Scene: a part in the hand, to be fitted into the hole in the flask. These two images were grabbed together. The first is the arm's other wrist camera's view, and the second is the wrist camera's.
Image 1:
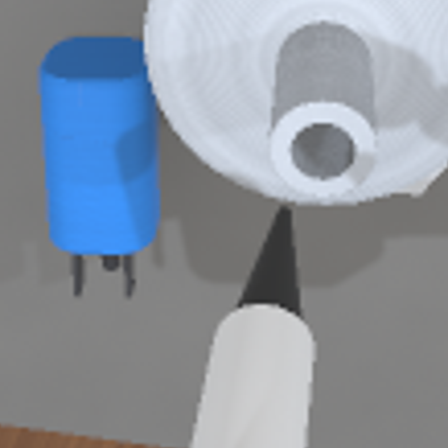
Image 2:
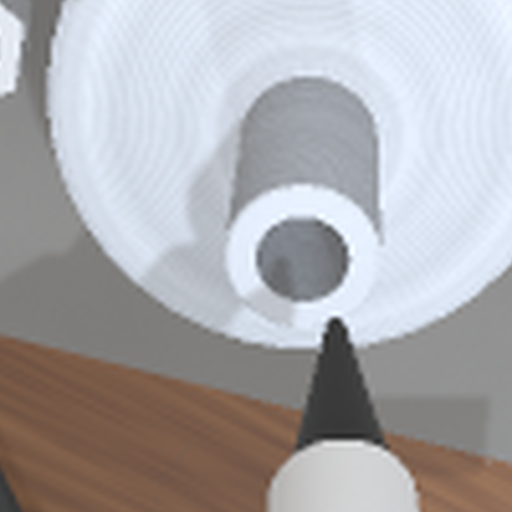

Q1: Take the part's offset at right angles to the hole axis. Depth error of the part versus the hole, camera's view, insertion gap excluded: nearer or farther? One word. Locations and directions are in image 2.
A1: nearer
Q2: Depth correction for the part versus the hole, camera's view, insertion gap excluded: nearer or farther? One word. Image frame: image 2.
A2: farther
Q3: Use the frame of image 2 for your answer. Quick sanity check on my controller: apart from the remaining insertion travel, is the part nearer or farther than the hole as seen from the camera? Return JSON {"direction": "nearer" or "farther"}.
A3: {"direction": "nearer"}
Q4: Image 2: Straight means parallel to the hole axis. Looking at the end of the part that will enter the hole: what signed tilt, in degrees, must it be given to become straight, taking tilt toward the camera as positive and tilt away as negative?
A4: 2°
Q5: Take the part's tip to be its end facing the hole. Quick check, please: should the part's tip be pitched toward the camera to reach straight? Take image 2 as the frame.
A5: Yes
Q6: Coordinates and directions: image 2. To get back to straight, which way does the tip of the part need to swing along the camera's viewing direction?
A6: Toward the camera
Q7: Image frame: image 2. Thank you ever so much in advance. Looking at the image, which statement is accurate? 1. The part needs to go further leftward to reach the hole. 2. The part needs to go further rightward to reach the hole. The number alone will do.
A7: 1
